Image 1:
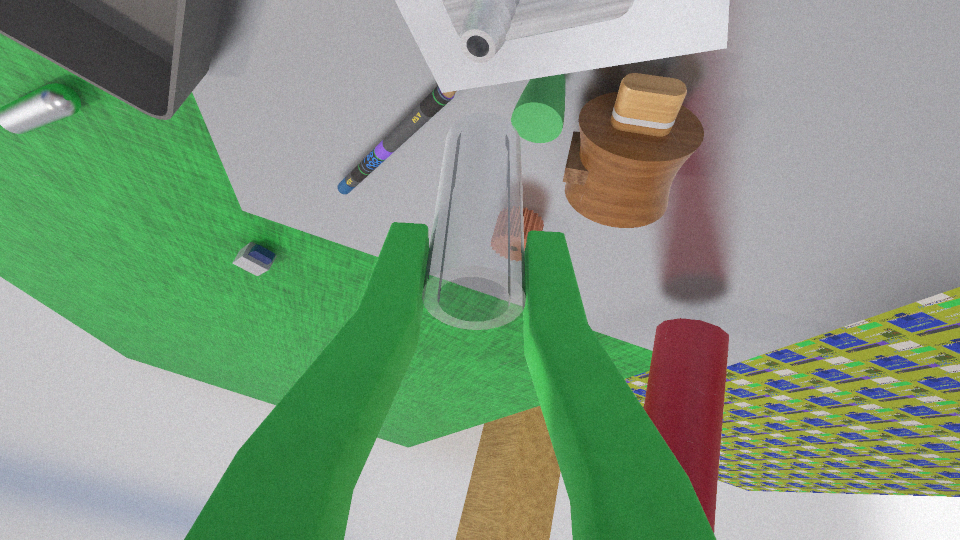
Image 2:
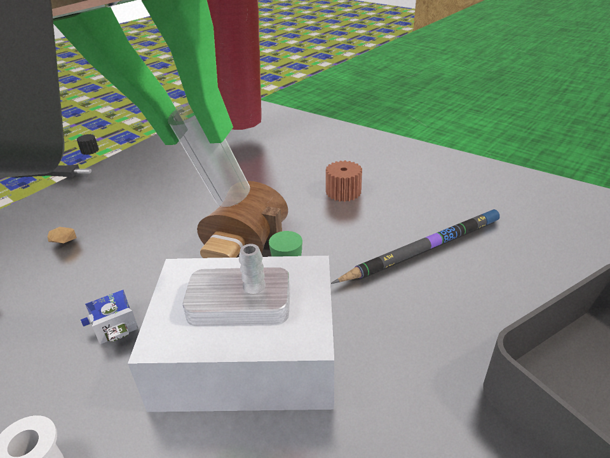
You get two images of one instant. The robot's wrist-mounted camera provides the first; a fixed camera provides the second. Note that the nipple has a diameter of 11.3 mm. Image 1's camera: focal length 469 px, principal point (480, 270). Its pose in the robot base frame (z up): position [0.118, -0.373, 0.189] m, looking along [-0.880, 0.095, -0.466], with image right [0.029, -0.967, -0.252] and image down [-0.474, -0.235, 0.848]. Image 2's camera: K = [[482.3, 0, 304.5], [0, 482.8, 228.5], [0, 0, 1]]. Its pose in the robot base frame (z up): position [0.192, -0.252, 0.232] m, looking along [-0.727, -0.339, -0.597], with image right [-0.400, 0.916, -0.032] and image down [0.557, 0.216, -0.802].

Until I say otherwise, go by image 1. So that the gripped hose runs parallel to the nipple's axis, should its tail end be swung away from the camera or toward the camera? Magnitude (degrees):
Away, 16°

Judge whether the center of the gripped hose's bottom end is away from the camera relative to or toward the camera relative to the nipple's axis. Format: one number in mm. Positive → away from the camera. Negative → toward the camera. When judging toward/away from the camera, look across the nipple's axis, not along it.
2.5

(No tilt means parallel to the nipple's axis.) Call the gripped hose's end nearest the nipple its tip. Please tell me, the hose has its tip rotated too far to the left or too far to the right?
Too far to the left.

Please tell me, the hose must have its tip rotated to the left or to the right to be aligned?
To the right.
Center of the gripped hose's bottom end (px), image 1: (483, 145)
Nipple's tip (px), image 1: (477, 46)
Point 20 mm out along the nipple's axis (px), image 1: (454, 103)
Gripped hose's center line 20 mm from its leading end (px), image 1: (479, 205)
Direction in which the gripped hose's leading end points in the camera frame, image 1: [0.04, -0.75, 0.66]
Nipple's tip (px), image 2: (249, 249)
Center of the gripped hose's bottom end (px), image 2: (232, 194)
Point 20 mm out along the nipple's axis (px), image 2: (244, 214)
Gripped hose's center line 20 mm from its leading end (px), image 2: (213, 159)
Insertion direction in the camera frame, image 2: [0.03, 0.80, 0.60]
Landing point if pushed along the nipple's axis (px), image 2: (239, 240)
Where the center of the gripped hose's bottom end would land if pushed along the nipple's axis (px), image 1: (509, 69)

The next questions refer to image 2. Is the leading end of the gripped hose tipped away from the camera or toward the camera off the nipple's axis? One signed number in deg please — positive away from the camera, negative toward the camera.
4

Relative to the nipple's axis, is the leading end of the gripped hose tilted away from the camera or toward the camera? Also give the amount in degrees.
Away, 4°
